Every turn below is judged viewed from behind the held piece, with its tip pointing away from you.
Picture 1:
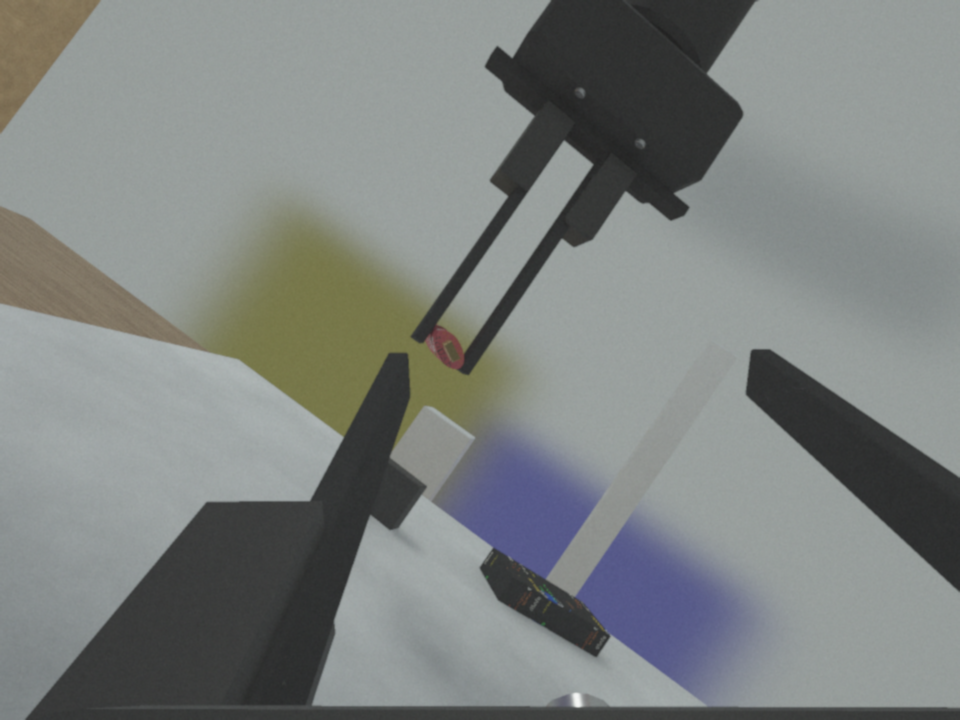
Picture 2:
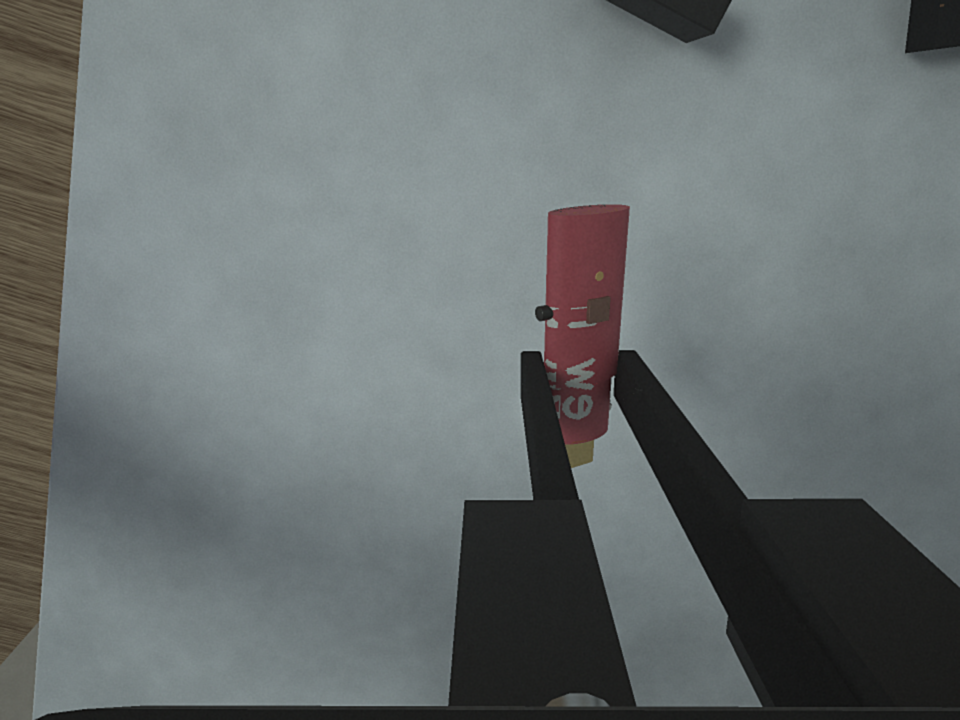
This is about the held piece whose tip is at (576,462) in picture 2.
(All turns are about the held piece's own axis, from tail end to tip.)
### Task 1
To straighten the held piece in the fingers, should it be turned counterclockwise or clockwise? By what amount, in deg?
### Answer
clockwise, 27 degrees
